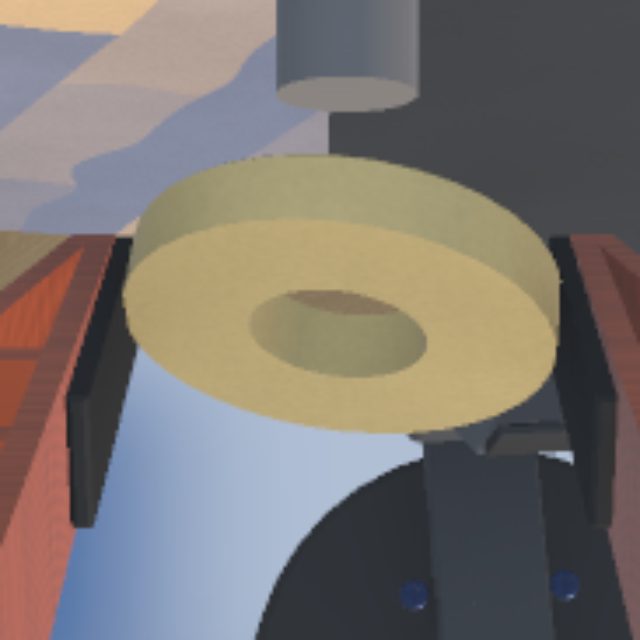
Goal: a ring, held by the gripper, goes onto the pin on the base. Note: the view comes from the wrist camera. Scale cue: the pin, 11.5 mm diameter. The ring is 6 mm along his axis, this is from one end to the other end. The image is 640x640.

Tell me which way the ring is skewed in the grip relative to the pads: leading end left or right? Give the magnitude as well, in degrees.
Right, 7 degrees
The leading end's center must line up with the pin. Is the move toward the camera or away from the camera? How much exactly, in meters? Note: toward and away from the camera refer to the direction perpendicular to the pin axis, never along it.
Toward, 0.0002 m
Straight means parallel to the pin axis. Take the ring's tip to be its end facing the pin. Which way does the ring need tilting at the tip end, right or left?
Left
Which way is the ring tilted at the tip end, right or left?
Right
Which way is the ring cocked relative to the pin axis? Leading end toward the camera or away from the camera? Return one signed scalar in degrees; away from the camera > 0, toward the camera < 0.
20
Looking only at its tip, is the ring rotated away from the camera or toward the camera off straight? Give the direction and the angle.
Away from the camera, 20°
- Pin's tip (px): (346, 94)
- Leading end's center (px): (346, 271)
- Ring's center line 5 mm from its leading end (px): (339, 326)
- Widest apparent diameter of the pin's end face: 142 px
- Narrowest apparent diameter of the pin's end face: 36 px
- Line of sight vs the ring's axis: 60 degrees
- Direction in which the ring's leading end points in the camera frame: [0.12, -0.86, 0.50]
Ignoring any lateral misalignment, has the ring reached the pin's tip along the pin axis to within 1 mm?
No
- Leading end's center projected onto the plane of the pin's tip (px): (346, 95)
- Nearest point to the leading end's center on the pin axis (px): (346, 271)
